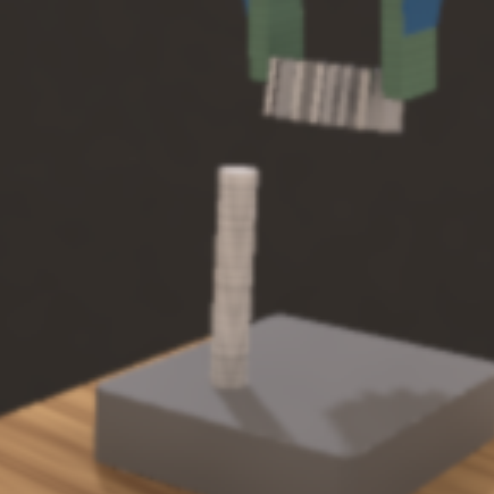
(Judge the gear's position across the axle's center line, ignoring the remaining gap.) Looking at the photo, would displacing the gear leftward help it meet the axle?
Yes

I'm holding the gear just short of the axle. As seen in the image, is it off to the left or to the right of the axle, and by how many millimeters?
To the right, 21.2 mm

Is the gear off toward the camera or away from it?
away

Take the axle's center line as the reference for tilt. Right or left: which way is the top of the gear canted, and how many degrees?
Right, 4 degrees

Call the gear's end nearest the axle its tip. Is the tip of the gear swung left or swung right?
It's swung left.

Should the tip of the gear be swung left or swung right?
It should be swung right.

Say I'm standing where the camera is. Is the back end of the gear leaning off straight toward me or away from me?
Away

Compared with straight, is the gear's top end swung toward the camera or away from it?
The top end is swung away from the camera.

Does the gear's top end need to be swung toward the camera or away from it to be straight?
The top end needs to be swung toward the camera.
